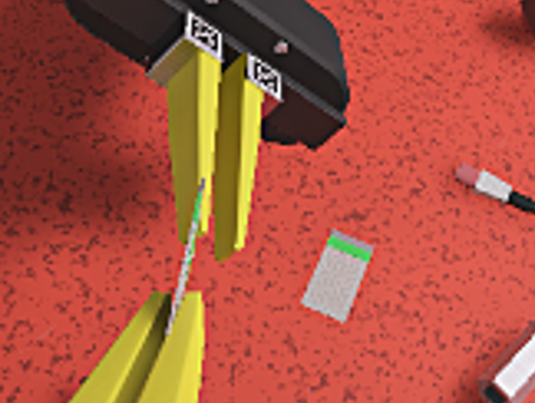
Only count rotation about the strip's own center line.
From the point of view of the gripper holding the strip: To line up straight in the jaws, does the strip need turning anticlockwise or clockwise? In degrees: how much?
Anticlockwise, 13.3 degrees
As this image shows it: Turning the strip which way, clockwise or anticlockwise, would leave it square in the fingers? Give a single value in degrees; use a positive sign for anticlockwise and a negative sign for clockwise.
13.3
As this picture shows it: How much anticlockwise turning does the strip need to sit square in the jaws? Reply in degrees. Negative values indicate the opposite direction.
13.3
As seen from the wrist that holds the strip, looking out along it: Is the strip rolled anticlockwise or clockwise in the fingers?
Clockwise
